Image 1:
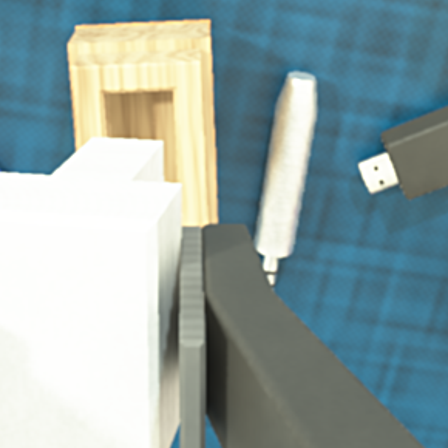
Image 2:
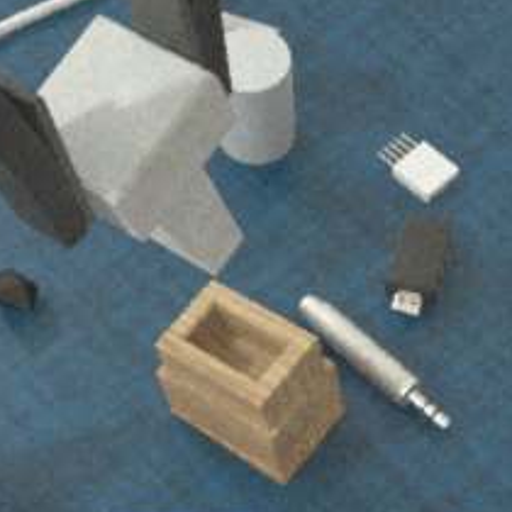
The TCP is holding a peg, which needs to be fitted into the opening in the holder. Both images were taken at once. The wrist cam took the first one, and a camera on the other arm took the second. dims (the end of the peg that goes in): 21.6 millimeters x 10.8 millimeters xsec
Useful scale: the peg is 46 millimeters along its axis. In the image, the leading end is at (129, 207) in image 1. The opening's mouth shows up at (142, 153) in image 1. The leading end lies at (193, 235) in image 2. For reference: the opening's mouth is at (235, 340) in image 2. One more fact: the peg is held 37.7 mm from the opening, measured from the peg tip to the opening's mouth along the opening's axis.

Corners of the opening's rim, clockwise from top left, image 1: (103, 94), (173, 91), (179, 211), (111, 214)
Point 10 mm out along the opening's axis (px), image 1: (139, 170)
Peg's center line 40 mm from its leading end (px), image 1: (40, 320)
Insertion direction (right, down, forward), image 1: [-0.01, -0.28, 0.96]
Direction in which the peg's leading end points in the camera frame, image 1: [0.19, -0.26, 0.95]
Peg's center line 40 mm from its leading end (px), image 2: (118, 123)
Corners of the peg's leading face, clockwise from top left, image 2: (172, 195), (244, 237), (215, 276), (143, 233)
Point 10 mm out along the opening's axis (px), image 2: (228, 316)
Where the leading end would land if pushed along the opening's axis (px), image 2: (226, 335)
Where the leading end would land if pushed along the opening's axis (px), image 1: (140, 138)
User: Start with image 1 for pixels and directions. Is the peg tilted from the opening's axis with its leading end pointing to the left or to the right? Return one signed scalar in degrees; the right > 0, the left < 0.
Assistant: 11.6
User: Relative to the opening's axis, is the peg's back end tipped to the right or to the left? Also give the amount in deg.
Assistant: Left, 11.6°
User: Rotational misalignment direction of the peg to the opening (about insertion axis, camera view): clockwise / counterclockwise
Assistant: clockwise
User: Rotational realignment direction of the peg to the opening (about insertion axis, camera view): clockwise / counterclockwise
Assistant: counterclockwise
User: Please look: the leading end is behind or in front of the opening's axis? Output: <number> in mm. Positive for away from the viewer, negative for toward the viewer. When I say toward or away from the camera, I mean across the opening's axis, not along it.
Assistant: -2.9
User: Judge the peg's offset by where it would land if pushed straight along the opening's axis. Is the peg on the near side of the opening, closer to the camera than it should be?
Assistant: Yes
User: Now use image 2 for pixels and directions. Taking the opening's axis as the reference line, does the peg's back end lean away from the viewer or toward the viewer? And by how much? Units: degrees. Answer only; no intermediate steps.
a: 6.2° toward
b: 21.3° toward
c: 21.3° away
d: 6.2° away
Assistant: a
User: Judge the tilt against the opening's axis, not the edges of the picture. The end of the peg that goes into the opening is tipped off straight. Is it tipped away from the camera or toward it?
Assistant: away
